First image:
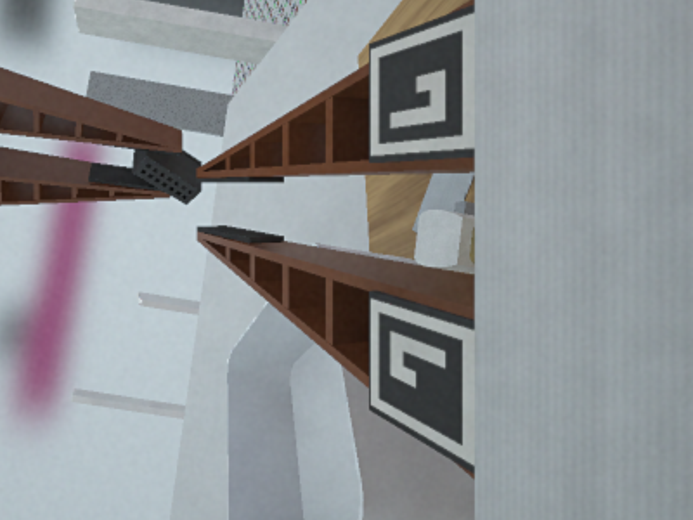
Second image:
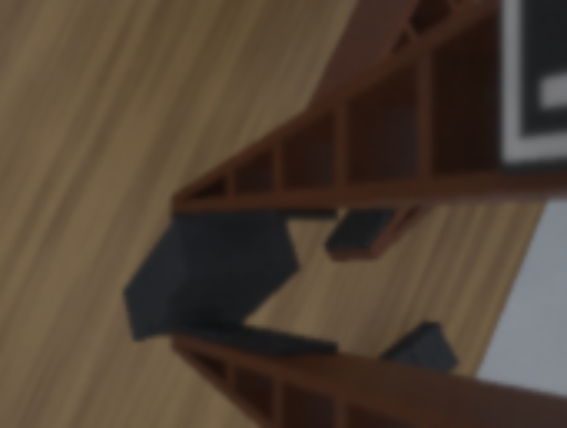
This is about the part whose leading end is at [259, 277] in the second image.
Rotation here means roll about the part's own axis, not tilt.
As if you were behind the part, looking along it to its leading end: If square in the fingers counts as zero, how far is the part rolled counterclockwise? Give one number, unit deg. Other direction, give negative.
28
